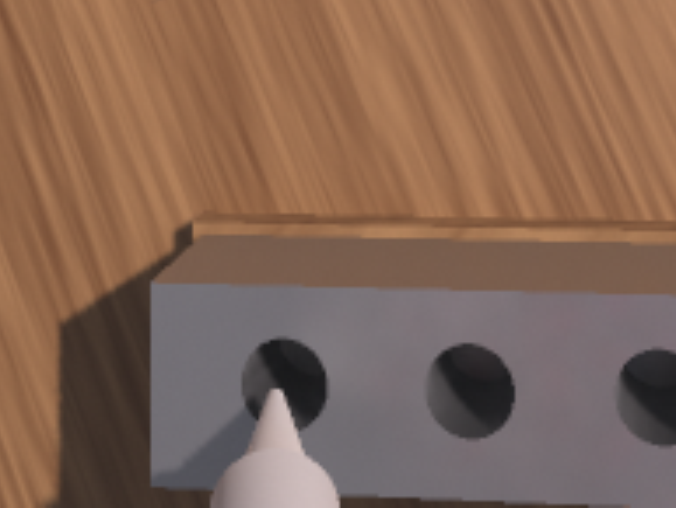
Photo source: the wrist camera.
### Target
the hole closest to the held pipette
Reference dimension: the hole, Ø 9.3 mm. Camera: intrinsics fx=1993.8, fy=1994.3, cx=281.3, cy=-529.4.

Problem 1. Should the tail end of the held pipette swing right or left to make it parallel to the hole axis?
left
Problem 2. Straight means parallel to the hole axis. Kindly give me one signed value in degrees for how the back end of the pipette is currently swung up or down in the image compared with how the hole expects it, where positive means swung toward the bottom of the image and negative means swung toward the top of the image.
+10°
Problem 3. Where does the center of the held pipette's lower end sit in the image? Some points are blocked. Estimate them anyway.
[275, 396]
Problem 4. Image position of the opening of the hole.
[284, 385]
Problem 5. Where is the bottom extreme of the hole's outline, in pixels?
[284, 432]
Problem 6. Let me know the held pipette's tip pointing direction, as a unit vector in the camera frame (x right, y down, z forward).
[0.00, 0.00, 1.00]
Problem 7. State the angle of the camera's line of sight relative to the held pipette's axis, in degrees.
25
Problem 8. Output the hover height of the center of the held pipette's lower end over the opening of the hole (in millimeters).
2.6
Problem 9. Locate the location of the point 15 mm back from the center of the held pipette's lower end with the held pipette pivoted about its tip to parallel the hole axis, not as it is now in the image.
[248, 439]
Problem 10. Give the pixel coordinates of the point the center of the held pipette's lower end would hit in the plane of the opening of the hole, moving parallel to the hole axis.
[280, 389]
